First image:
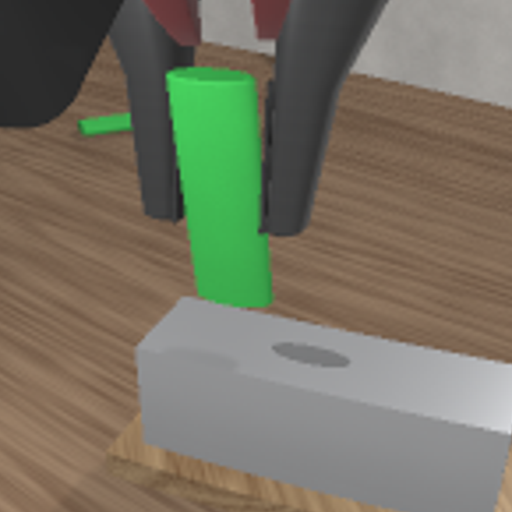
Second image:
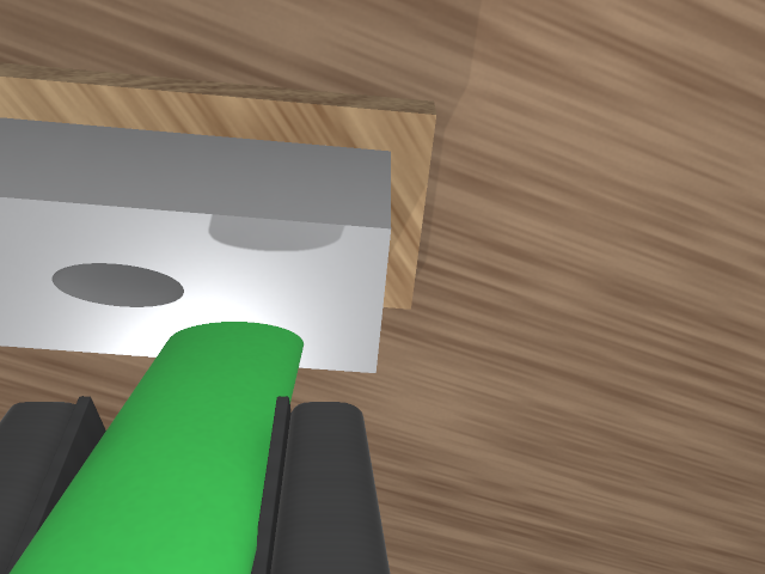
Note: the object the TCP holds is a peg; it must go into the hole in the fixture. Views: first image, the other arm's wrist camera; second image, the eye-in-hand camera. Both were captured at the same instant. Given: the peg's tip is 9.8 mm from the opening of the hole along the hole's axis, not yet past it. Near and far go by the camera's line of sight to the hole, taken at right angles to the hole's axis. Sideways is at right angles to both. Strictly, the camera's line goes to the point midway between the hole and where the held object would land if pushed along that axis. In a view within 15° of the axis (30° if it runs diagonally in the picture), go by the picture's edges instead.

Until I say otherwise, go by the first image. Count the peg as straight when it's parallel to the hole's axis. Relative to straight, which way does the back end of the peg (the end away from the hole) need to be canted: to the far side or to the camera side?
Far side
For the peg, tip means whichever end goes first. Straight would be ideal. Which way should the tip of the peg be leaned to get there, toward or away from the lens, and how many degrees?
Toward the lens, 11.2°
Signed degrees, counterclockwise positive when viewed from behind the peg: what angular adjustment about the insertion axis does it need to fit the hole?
-5.0
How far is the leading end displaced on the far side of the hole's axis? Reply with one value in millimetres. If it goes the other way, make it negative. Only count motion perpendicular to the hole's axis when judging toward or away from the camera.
+6.9
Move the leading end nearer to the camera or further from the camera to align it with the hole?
Nearer
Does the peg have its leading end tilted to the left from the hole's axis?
No
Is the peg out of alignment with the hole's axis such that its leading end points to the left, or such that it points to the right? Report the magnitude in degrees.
Right, 4.2 deg
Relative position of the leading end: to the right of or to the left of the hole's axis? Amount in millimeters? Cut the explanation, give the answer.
Left, 16.5 mm
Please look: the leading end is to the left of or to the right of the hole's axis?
Left
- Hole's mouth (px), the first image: (311, 355)
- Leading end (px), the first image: (235, 298)
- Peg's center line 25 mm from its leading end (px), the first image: (224, 204)
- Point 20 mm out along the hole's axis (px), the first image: (314, 274)
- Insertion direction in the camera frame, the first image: [-0.03, 0.90, 0.43]
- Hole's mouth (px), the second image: (118, 285)
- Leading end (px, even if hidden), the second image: (236, 342)
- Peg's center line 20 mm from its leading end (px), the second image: (197, 429)
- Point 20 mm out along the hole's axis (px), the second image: (57, 381)
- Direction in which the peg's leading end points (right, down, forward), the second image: [-0.01, -0.35, 0.94]
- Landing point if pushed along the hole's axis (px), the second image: (249, 299)
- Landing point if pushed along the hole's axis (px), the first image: (235, 336)
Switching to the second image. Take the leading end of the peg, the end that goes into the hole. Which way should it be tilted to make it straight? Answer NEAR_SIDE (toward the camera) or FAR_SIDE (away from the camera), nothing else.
NEAR_SIDE
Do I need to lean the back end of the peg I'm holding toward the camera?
No.
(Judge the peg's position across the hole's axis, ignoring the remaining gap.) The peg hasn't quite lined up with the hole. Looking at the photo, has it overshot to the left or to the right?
It has overshot to the right.
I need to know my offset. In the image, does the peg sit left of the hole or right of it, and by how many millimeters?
Right of it, 16.6 mm
